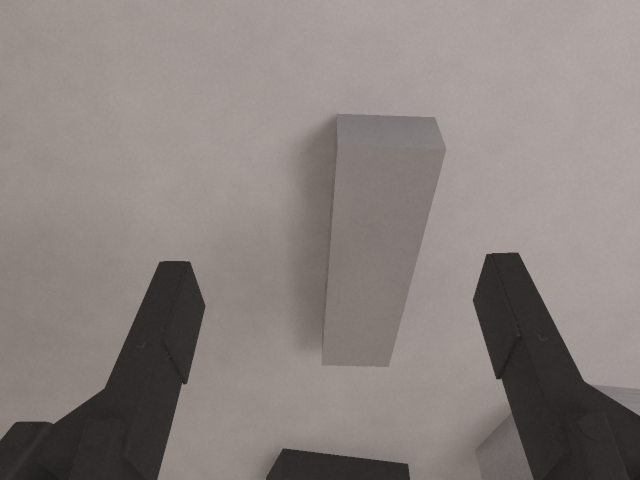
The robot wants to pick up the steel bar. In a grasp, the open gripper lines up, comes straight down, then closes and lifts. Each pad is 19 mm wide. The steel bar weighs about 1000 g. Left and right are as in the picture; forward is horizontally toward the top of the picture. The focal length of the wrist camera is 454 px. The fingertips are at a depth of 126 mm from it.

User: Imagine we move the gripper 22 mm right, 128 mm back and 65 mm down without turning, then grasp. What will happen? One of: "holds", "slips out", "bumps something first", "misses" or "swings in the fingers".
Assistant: swings in the fingers

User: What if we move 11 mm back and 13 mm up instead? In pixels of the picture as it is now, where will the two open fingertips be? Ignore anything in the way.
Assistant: (196, 345) and (481, 339)

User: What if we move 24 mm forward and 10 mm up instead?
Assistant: (170, 250) and (515, 241)

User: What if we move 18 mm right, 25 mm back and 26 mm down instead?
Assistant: (275, 275) and (494, 270)

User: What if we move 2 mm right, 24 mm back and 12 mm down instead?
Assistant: (224, 302) and (458, 297)

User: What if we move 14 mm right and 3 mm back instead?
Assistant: (250, 291) and (527, 285)

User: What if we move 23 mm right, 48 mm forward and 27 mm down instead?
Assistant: (274, 77) and (591, 64)

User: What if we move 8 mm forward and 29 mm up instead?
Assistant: (165, 361) and (521, 355)
